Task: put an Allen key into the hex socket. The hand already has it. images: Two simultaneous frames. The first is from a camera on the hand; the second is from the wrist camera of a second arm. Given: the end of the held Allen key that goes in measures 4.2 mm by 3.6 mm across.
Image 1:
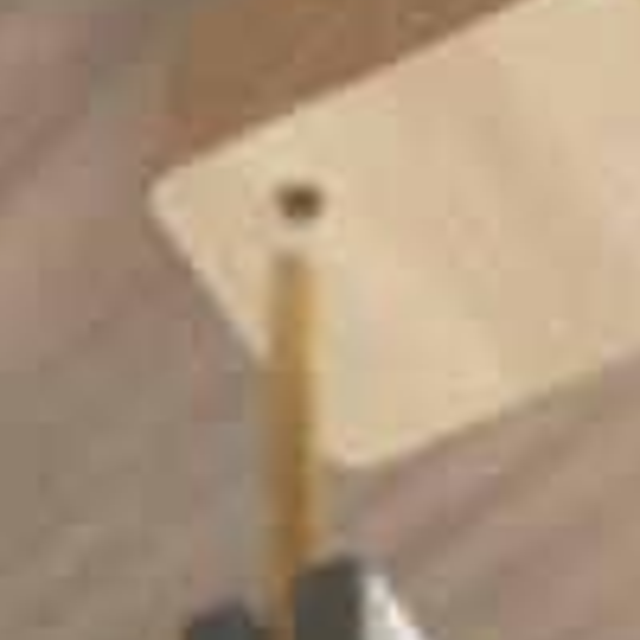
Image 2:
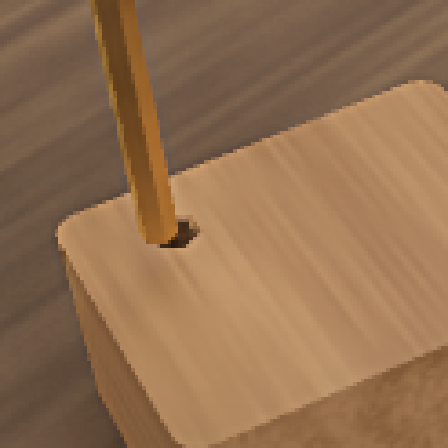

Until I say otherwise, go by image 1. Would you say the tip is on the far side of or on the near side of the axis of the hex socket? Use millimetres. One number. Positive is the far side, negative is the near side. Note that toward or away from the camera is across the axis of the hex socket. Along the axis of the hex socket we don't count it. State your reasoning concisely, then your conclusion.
Image 1: tip at (291, 268), hex socket at (297, 204)
Image 2: tip at (159, 233), hex socket at (174, 231)
Let g be the gap along the axis, d the offset away from image 1's camera, and s the offset to the right in image 1
s ≈ -0.6 mm
In image 1 it looks 5.5 mm out along the axis: 0.56 g + 0.83 d = 5.5
In image 2 it looks 0.0 mm out along the axis: 0.73 g - 0.66 d - 0.16 s = 0.0
Solving: g = 3.6 mm, d = 4.2 mm
=> +4.2
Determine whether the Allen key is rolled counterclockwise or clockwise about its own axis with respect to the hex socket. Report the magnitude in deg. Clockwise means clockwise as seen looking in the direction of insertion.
Unclear from this view: somewhere between 15 deg clockwise and 16 deg counterclockwise. I'd look again from closer, or from another side.
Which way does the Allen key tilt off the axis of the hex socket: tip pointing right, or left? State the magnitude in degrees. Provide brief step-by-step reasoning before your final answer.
Tip at (291, 268)
30 mm back along its center line: (293, 519)
If it were straight, that would be at (293, 519)
The difference has a component of 0.0 px left
At about 13.74 px/mm, that's 0.0 / 13.74 = 0.0 mm
Its back end leans asin(0.0 / 30) = 0° that way
=> 0 deg
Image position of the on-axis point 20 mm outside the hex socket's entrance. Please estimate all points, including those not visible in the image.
(299, 350)
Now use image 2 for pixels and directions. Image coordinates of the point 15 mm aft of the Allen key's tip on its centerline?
(136, 122)
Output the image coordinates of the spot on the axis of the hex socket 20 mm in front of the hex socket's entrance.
(145, 84)
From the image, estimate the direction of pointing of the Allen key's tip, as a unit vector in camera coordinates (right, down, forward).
[0.13, 0.70, 0.70]
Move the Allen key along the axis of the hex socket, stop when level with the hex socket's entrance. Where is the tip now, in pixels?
(164, 259)
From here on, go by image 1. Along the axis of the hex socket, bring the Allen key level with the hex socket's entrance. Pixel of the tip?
(291, 243)
